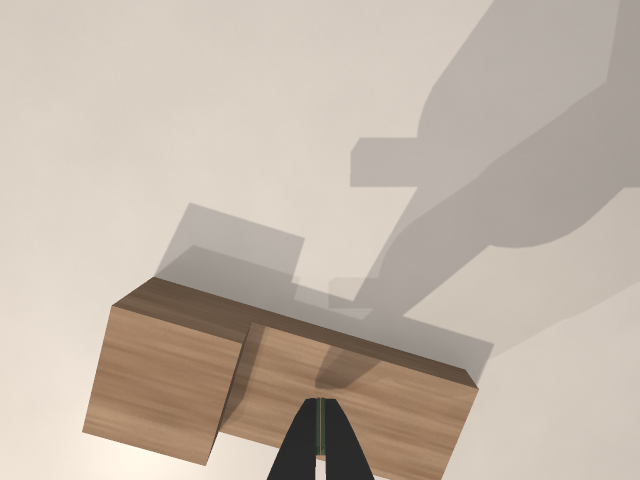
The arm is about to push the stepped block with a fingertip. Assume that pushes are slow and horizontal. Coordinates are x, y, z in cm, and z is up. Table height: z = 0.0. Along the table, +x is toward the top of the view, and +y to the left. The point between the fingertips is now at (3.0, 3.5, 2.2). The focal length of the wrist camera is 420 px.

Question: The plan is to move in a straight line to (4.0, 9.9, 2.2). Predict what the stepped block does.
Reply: It slides along with almost no turn.

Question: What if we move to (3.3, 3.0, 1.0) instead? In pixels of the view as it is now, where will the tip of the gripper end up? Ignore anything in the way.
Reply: (331, 377)

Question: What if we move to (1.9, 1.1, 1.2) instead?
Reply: (377, 412)

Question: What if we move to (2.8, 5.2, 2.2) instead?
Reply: (278, 406)
